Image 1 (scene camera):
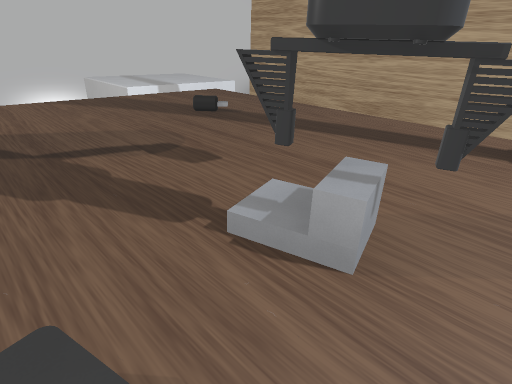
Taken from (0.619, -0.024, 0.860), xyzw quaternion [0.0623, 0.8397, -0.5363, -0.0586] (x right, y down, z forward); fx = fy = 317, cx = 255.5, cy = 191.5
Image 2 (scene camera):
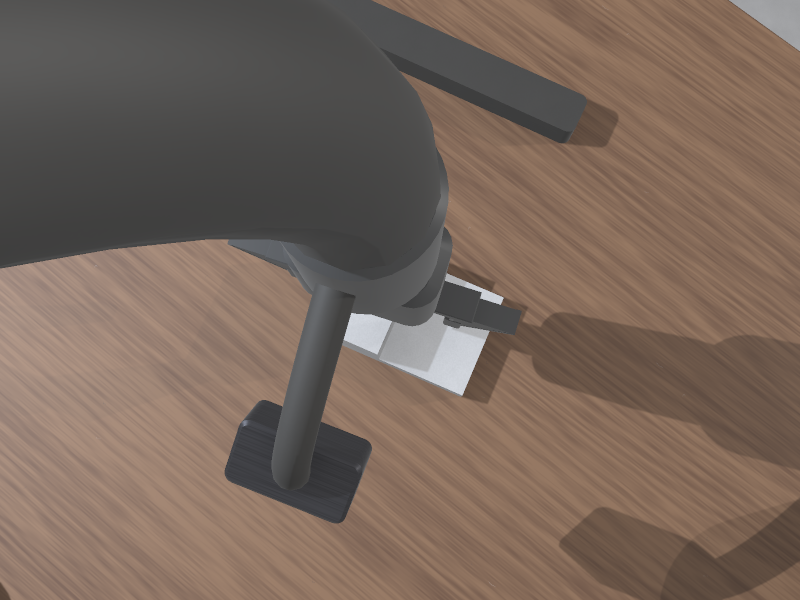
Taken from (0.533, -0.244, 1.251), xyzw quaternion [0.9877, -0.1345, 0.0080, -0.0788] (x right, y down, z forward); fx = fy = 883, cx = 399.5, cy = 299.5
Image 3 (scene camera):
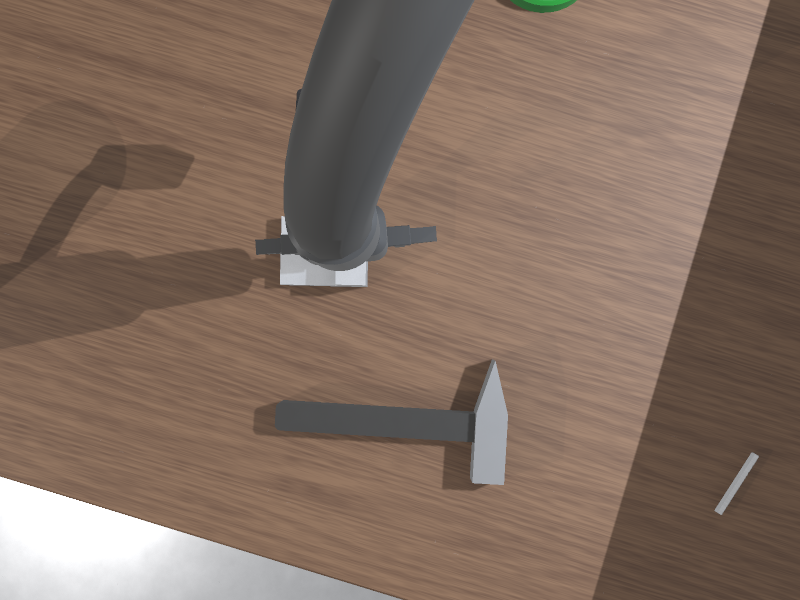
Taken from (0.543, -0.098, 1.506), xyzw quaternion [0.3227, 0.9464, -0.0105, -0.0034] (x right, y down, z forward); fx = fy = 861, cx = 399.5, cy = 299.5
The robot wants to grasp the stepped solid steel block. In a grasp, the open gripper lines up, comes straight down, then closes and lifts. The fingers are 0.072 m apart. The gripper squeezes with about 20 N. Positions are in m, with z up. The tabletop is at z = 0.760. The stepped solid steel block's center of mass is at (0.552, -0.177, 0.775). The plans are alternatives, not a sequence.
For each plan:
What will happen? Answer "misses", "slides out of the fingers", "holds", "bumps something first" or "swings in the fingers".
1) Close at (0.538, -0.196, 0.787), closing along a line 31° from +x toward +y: slides out of the fingers
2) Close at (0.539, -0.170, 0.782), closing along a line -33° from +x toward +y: holds
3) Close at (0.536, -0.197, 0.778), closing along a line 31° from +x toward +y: slides out of the fingers
